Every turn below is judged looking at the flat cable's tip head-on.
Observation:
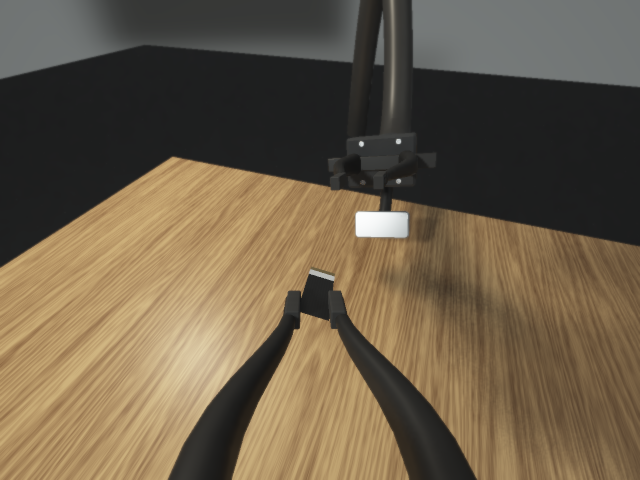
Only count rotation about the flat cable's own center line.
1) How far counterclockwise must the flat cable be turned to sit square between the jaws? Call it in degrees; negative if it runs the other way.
-15.3

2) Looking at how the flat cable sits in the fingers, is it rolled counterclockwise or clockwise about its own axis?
counterclockwise

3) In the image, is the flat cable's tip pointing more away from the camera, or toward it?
away
